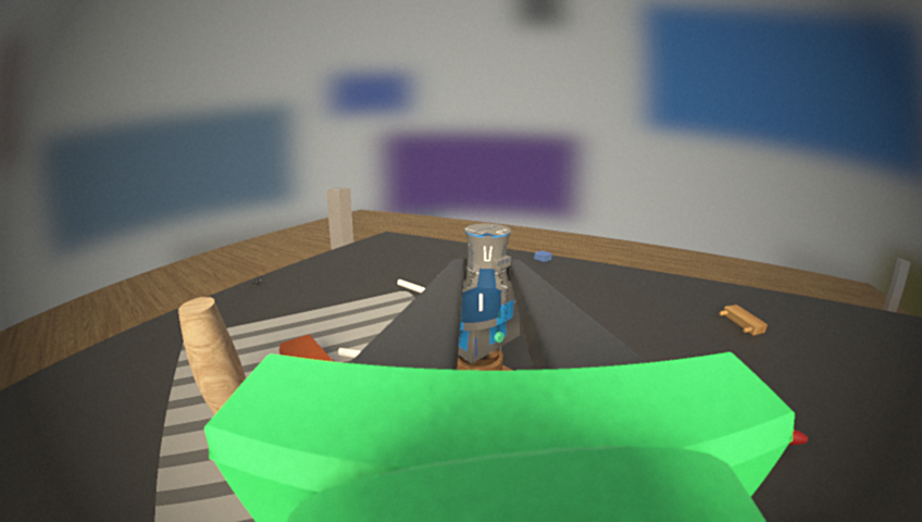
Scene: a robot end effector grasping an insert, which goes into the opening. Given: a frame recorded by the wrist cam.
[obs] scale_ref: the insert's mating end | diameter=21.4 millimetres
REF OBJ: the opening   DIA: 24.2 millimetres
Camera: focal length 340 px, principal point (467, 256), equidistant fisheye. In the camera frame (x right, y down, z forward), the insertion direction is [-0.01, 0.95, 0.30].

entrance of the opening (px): (478, 354)
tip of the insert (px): (483, 349)
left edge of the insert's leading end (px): (467, 349)
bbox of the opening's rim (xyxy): [458, 344, 498, 366]
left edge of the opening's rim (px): (458, 353)
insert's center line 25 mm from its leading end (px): (484, 314)
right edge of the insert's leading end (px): (500, 350)
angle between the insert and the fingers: 86 degrees
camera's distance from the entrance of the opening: 21.0 cm
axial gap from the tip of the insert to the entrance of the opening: 1.5 mm
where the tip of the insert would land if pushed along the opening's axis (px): (483, 351)
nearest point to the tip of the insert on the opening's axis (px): (478, 352)
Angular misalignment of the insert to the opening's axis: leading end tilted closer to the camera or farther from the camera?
farther
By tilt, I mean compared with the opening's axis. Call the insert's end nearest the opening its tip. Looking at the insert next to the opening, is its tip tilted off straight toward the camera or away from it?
Its tip is tilted off away from the camera.
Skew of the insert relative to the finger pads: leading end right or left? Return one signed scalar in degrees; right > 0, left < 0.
0
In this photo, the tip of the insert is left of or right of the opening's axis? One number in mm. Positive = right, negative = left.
2.9
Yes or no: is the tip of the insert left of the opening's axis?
no
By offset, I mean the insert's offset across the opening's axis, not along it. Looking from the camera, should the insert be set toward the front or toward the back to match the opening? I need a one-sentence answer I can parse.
It should be set toward the front.
